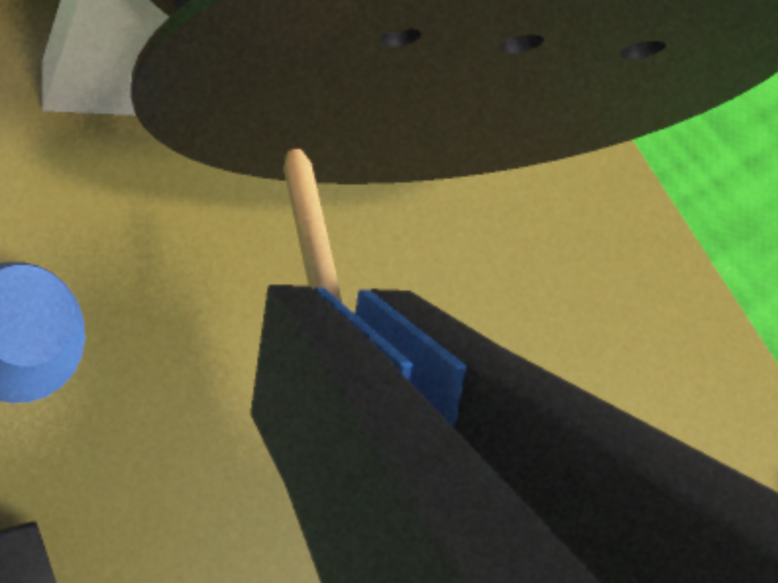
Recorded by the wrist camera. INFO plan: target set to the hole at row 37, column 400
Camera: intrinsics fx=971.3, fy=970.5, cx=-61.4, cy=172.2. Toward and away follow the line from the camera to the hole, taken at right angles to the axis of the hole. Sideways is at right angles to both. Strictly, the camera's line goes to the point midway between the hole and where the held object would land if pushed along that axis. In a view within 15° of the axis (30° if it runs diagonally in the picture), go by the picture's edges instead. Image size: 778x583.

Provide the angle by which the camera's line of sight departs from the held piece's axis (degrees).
65.4°

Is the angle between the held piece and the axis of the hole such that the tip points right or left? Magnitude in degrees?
left, 6.1°

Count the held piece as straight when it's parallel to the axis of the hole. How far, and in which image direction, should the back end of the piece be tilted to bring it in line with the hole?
6.1° to the left

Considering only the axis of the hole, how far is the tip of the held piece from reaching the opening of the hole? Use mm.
11 mm

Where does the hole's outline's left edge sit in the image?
(379, 40)

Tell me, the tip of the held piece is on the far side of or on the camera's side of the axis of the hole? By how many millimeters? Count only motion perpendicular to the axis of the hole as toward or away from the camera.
far side, 14 mm

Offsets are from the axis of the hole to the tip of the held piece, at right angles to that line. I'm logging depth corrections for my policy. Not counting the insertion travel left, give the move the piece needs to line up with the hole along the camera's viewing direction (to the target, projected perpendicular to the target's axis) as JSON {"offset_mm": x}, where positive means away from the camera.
{"offset_mm": -14}

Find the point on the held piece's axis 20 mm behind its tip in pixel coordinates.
(319, 266)

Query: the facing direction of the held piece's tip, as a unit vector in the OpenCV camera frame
[-0.03, -0.90, 0.44]

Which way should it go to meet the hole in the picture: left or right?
Right

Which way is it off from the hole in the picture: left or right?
Left

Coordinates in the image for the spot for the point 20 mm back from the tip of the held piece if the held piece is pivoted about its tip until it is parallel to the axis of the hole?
(305, 270)

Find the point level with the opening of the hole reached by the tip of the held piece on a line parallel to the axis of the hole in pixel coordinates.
(288, 90)
